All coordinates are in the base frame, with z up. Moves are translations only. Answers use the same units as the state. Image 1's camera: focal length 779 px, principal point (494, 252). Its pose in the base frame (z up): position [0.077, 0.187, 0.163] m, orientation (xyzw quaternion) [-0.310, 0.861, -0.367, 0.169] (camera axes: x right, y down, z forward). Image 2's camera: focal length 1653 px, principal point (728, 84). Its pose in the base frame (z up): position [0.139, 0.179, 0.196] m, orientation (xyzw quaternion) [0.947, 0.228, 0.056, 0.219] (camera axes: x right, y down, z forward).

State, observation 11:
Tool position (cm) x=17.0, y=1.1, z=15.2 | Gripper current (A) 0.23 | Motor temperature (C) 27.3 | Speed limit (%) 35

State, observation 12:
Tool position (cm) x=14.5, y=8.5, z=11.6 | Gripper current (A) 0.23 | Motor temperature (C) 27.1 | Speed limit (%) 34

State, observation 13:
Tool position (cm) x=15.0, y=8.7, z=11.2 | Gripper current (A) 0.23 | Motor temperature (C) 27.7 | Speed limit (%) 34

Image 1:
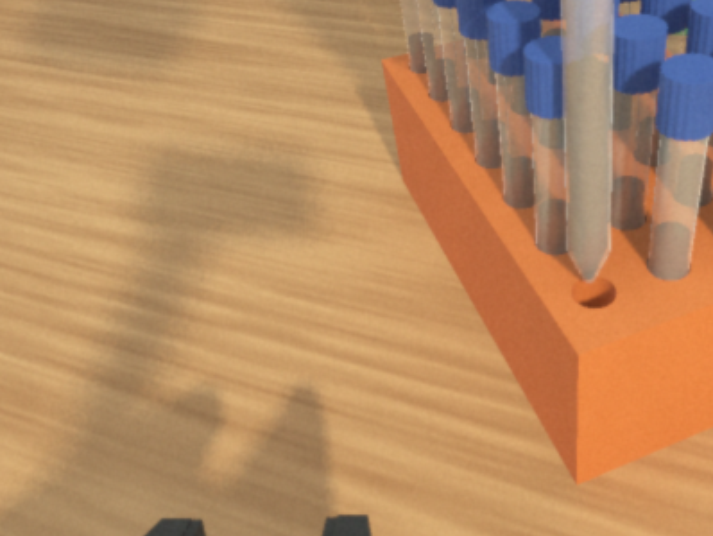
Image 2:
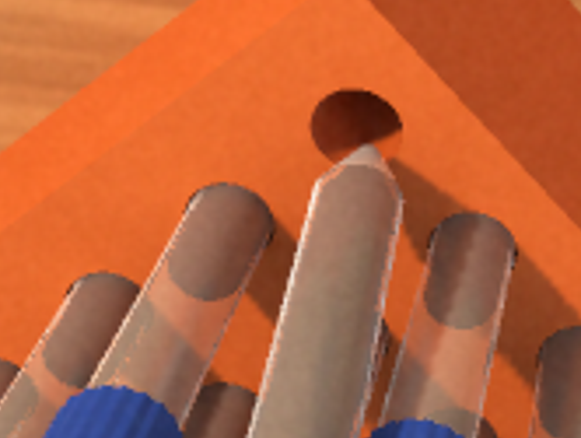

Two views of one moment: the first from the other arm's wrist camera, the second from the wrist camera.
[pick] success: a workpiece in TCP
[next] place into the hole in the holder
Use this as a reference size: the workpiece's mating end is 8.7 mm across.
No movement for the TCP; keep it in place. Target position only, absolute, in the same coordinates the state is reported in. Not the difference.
x=15.0, y=8.7, z=11.2
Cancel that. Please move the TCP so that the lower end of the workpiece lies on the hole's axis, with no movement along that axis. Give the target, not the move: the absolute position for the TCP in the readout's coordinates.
x=14.8, y=8.8, z=11.2
